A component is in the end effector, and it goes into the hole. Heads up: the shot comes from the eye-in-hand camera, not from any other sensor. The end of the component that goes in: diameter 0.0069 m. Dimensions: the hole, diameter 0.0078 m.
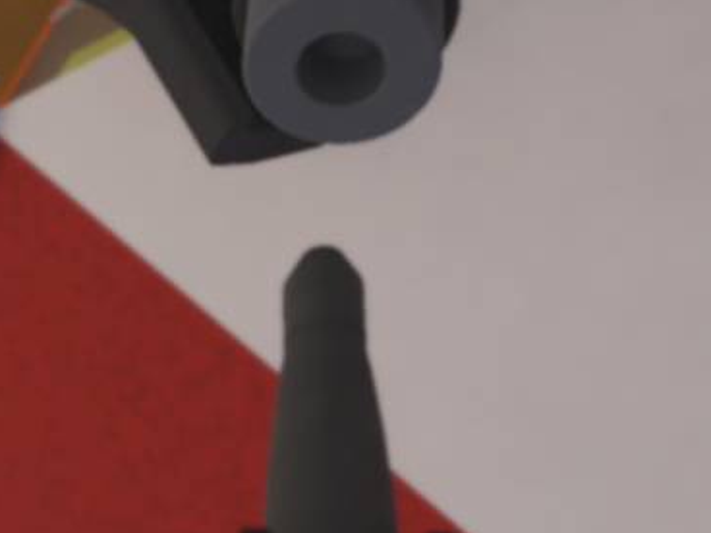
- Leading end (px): [322, 260]
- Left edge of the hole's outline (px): [296, 70]
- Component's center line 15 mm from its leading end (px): [326, 407]
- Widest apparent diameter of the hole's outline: 90 px
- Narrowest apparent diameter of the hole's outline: 73 px
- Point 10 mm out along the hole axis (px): [335, 157]
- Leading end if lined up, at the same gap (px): [331, 226]

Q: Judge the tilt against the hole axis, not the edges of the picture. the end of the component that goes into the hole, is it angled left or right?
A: left

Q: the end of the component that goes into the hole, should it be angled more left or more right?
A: right

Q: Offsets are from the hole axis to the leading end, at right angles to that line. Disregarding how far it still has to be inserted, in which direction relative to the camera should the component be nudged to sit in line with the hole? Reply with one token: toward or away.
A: toward

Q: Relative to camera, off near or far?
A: Far

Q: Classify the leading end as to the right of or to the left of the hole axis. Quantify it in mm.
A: 0.5 mm left
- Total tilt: 4°
